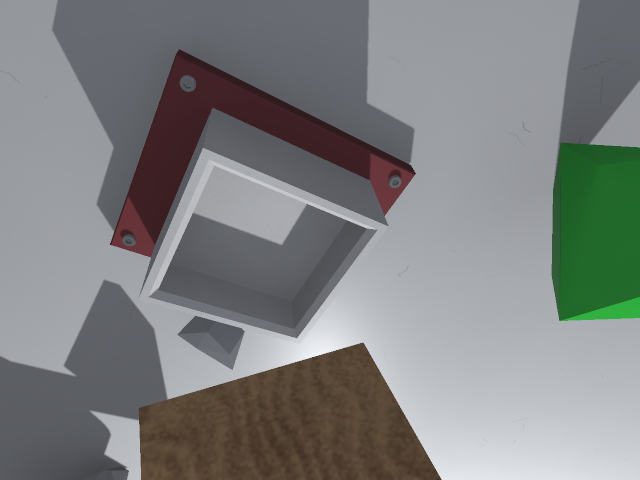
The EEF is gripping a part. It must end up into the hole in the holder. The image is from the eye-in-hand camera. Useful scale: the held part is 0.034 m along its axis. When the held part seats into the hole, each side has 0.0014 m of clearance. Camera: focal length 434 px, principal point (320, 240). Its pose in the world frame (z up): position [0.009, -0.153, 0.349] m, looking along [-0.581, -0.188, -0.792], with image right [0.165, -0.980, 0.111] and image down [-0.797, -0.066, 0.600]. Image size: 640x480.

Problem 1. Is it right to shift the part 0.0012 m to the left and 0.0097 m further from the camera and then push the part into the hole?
No. That move goes the wrong way. Tilt the part's rear end 14 deg to the left, pivoting on its leading end. Turn it 29 deg clockwise, as seen from its rear end. Shift the part 0.0012 m to the left and 0.0097 m nearer to the camera. Then push it straight in.

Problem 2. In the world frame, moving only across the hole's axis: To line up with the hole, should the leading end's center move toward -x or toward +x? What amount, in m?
0.0096 m +x

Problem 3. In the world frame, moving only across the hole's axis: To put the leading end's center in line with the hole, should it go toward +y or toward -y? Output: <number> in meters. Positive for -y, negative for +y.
-0.0021

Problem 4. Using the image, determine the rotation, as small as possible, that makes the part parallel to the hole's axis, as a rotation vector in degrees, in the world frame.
[-14, -3, 0]

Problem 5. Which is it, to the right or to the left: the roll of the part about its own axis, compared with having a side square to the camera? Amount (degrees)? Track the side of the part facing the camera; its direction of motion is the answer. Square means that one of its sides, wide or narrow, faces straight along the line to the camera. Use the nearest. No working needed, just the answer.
5 deg right

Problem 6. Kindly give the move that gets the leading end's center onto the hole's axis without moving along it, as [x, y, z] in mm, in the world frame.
[9.6, 2.1, 0.0]

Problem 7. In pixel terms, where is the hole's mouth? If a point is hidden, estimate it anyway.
(260, 264)

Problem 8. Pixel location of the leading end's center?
(266, 433)

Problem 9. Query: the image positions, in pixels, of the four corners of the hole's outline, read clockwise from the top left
(213, 169), (368, 232), (294, 333), (156, 294)

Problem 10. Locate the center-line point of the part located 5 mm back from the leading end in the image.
(272, 454)

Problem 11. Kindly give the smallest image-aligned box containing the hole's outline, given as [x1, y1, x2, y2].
[156, 169, 368, 333]

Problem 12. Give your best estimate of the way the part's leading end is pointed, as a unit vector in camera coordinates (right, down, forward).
[-0.34, -0.56, 0.75]

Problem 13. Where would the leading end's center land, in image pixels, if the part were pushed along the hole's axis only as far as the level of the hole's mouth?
(264, 287)
